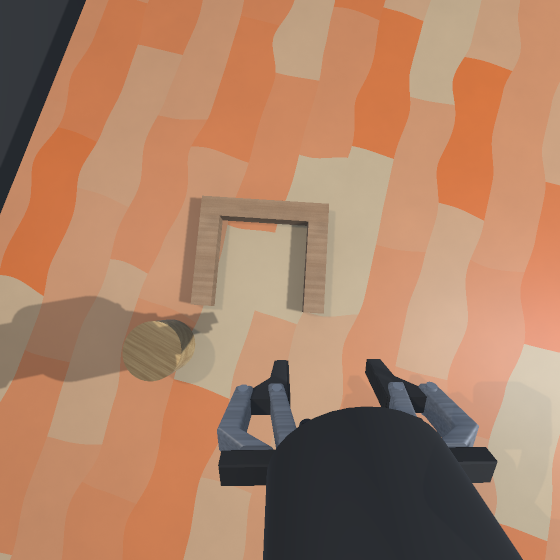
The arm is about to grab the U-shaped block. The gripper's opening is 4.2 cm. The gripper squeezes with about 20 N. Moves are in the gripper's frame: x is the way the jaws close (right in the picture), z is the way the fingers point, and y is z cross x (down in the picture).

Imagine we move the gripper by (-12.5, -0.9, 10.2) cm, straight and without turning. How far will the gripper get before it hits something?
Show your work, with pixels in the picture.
Path of the gripper's tip: (327, 366) to (170, 288)
Height above the table: 9.6 cm to 0.7 cm
After 14.8 cm, a finger hits the U-shaped block at (211, 297).
Answer: About 14.8 cm

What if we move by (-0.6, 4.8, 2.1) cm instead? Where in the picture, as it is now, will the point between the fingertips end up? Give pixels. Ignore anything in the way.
(309, 406)

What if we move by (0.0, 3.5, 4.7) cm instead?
(314, 365)
